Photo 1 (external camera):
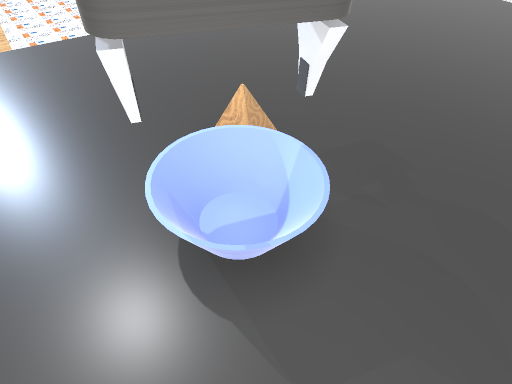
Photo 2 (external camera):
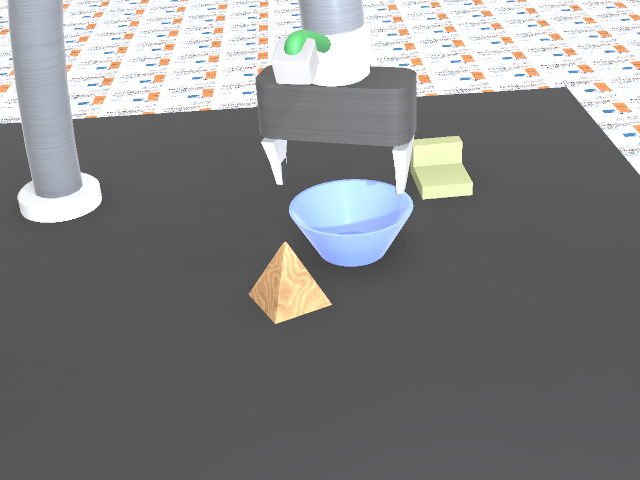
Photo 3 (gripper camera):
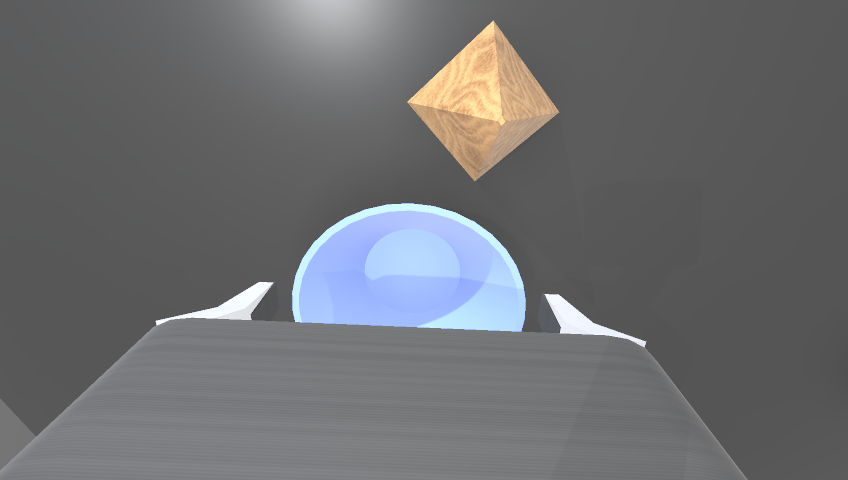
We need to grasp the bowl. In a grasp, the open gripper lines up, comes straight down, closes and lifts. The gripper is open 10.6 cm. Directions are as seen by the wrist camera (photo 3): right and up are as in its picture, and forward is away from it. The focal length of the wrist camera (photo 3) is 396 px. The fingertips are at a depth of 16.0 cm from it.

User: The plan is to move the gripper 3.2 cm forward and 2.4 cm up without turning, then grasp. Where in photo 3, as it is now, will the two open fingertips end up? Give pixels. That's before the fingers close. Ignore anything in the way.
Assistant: [301, 236] and [519, 245]

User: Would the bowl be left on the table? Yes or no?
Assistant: Yes

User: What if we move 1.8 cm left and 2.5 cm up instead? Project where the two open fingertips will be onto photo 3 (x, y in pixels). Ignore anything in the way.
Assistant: [232, 232] and [494, 243]

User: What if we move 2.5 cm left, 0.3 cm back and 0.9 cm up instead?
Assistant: [213, 274] and [479, 285]

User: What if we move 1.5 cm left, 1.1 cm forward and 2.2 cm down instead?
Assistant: [252, 342] and [497, 352]

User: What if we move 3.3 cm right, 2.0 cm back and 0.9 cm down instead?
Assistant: [351, 327] and [649, 339]
